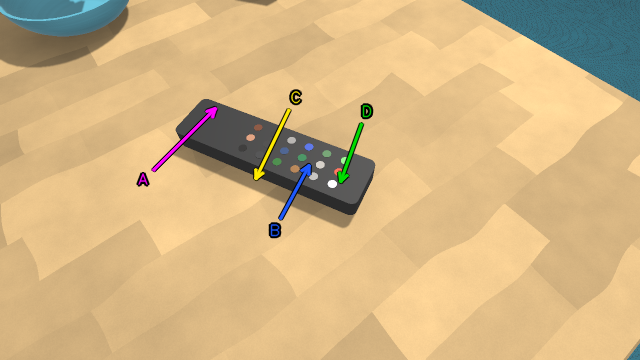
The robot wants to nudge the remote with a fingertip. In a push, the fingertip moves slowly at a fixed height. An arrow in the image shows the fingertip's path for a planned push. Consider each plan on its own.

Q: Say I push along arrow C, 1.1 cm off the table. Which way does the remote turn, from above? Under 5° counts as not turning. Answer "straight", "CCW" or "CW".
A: CCW

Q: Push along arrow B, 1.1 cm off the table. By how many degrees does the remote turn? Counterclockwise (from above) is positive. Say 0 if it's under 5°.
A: 20
